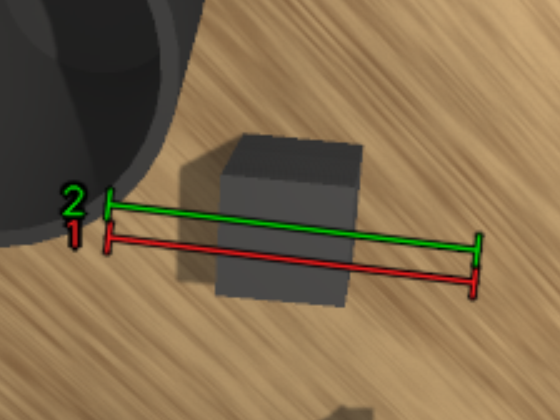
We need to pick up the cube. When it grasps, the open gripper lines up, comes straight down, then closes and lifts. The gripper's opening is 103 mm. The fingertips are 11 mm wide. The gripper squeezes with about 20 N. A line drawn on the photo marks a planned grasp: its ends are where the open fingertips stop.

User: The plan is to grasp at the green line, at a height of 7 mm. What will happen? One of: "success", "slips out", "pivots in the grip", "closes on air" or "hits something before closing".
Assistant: success
